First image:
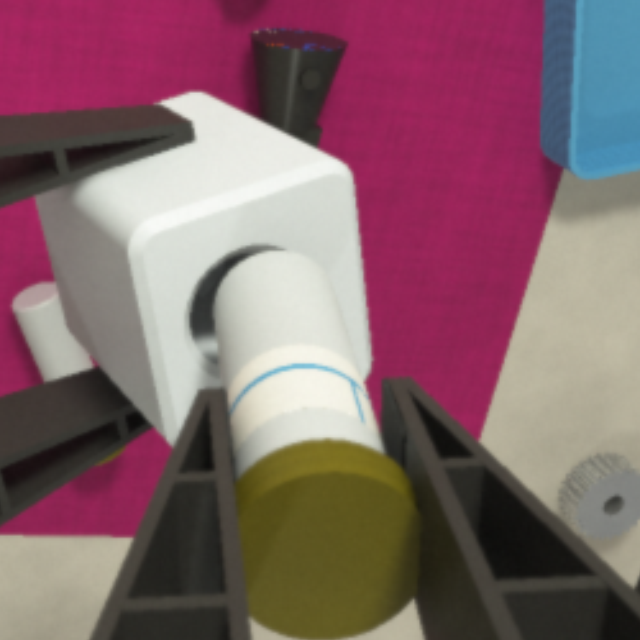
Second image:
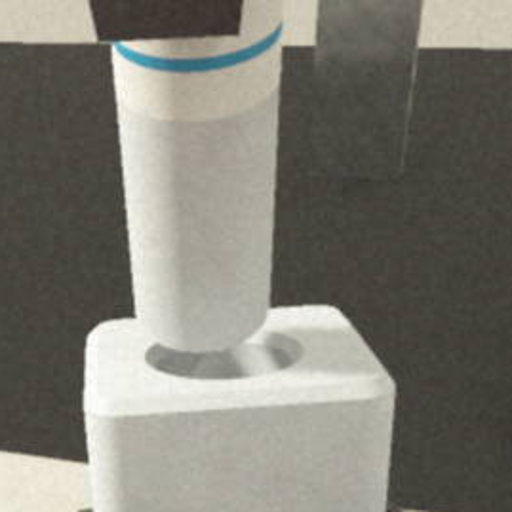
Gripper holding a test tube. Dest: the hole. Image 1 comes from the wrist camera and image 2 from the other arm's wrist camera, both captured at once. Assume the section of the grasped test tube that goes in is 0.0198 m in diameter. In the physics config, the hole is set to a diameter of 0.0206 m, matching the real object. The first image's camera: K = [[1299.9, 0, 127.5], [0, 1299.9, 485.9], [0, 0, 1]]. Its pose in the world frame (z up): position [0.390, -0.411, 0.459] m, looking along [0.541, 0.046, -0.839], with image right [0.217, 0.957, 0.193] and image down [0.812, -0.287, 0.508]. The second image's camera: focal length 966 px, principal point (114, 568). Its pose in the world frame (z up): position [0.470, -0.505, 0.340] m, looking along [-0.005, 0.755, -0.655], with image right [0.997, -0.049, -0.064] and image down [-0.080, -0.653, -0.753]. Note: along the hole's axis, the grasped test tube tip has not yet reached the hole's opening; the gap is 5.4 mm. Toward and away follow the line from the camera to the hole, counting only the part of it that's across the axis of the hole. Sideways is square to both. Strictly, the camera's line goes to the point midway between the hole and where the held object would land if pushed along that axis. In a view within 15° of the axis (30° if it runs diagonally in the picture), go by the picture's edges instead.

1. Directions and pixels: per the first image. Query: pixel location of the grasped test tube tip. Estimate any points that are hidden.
(274, 306)
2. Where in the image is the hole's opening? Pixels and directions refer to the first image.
(250, 314)
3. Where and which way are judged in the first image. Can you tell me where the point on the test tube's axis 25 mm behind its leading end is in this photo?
(289, 376)
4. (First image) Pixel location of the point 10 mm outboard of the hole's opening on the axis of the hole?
(277, 336)
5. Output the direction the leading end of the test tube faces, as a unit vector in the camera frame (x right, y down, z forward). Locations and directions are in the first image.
[0.01, -0.52, 0.85]
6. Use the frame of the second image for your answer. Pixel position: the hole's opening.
(223, 352)
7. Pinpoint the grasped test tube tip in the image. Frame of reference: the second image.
(202, 314)
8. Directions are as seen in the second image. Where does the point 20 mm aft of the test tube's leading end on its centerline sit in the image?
(199, 193)
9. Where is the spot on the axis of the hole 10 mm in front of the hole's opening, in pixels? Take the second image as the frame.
(222, 286)
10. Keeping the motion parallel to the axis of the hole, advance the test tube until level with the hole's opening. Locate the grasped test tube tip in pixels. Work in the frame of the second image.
(203, 349)
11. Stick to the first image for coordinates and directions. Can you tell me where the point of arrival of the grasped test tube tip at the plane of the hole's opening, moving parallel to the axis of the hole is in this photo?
(259, 295)
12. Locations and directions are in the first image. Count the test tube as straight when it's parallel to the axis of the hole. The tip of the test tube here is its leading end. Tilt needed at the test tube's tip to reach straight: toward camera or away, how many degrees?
Toward, 15°
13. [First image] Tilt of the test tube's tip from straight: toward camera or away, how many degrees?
Away, 15°
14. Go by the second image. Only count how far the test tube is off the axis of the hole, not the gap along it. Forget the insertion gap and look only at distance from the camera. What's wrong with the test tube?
Too far from the camera.
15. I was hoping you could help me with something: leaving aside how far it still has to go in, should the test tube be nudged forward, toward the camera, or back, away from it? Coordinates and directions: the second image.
forward
